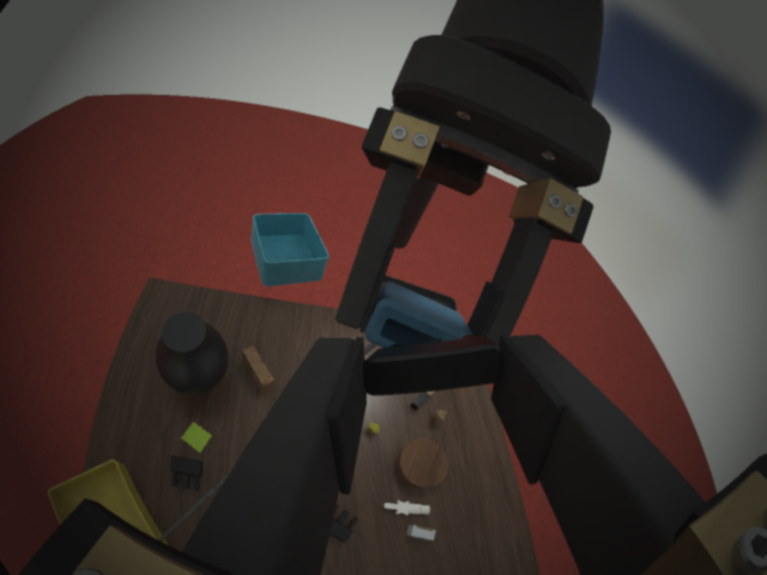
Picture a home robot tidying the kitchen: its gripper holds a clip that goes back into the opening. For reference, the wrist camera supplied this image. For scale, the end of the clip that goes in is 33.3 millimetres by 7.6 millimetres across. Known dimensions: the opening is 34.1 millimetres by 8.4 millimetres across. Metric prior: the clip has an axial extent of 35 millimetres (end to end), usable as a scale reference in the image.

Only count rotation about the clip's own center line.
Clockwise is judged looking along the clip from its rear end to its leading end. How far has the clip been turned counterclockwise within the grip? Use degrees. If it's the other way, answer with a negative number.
+7
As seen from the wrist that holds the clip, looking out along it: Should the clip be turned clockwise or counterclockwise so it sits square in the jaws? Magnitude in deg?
7° clockwise
